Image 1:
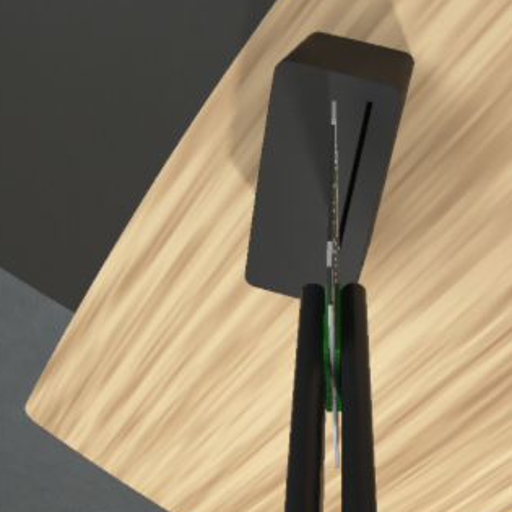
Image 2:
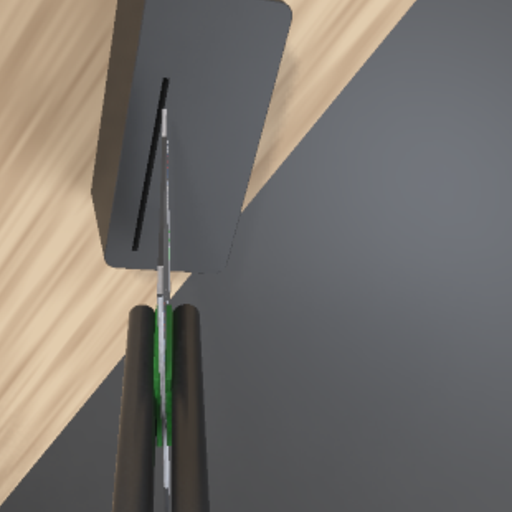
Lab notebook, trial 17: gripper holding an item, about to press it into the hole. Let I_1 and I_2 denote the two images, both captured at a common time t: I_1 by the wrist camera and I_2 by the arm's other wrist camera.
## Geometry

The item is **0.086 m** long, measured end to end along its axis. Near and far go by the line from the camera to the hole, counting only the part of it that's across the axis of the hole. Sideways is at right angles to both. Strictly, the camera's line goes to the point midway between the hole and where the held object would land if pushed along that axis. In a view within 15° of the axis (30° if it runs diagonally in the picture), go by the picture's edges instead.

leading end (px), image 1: [336, 185]
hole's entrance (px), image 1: [352, 180]
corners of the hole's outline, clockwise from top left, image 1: [366, 102], [372, 103], [339, 251], [334, 249]
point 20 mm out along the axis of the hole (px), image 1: [341, 208]
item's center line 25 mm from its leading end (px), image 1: [335, 226]
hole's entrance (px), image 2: [149, 170]
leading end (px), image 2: [167, 202]
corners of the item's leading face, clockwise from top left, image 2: [163, 114], [166, 113], [170, 279], [167, 279]
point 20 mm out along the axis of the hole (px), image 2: [161, 203]
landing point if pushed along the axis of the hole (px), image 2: [159, 181]
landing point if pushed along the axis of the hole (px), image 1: [343, 168]
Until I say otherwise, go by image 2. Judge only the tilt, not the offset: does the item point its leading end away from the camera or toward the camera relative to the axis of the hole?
away
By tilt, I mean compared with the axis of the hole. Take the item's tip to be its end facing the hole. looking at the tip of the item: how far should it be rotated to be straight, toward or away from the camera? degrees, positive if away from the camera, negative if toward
-5°
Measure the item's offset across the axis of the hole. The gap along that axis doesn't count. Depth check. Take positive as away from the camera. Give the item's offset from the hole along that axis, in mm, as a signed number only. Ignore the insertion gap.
+5
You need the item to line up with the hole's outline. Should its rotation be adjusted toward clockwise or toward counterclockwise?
It should be adjusted toward clockwise.
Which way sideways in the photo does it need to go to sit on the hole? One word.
left
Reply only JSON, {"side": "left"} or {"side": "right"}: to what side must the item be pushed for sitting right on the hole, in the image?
{"side": "left"}
